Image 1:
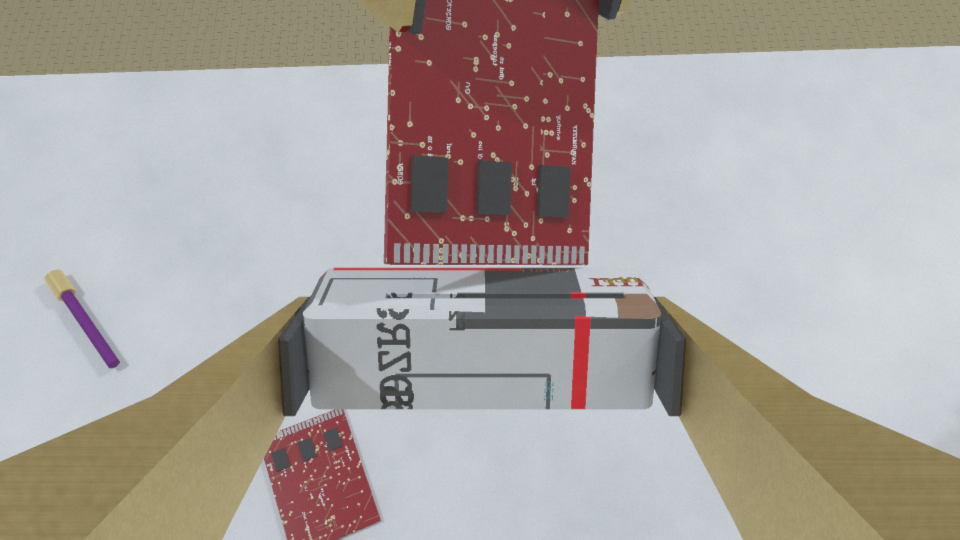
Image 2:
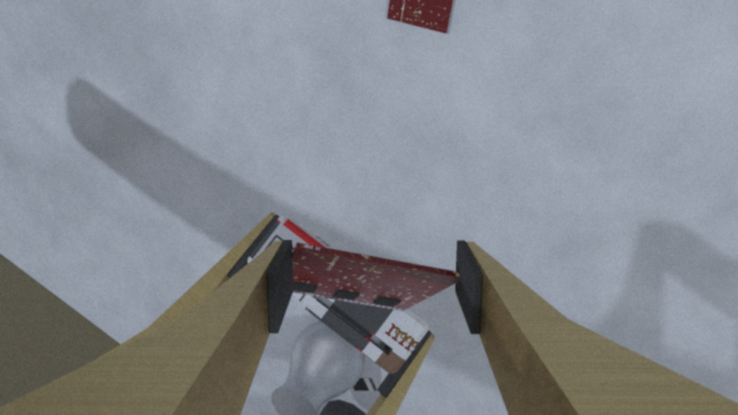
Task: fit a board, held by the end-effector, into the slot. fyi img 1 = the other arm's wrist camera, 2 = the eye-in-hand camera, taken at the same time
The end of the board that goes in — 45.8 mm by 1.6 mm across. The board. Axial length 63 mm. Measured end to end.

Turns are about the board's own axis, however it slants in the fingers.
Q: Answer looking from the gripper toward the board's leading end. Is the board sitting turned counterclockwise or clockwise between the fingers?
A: clockwise

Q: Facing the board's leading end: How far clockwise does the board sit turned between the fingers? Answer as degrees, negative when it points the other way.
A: -7

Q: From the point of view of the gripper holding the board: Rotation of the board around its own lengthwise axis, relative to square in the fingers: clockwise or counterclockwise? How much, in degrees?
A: 7° clockwise
